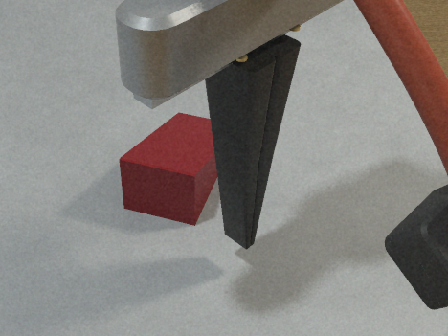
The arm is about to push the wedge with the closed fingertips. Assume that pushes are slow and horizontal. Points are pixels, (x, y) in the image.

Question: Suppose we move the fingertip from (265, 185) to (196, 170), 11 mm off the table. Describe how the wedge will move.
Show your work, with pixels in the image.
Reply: In the image, it goes mostly left.
The center of mass is at (178, 163).
The push's line passes through the center of mass.
Pushing left, through the center of mass, slides it with almost no turn.
Answer: It slides along with almost no turn.
